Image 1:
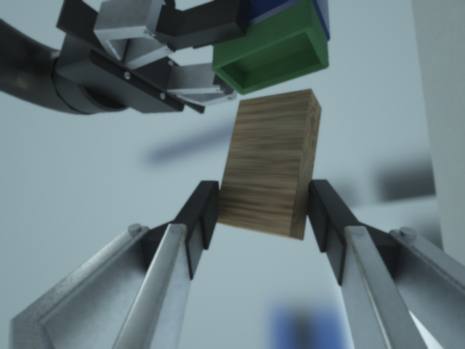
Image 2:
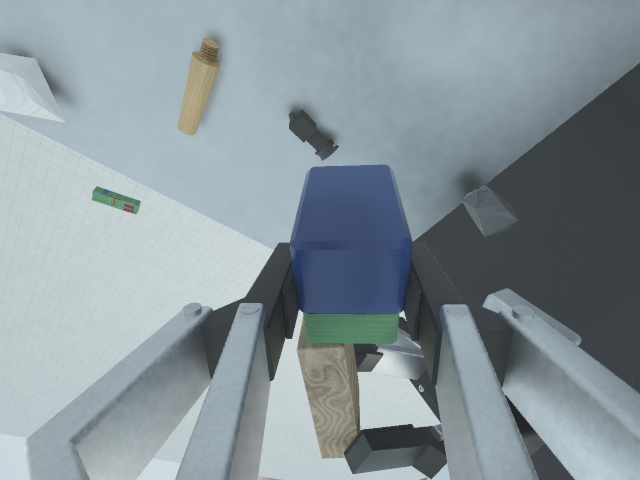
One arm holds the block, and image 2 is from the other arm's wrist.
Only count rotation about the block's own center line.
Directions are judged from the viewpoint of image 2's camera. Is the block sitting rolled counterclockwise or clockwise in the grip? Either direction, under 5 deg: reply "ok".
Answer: Clockwise
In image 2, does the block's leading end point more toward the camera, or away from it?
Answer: Toward
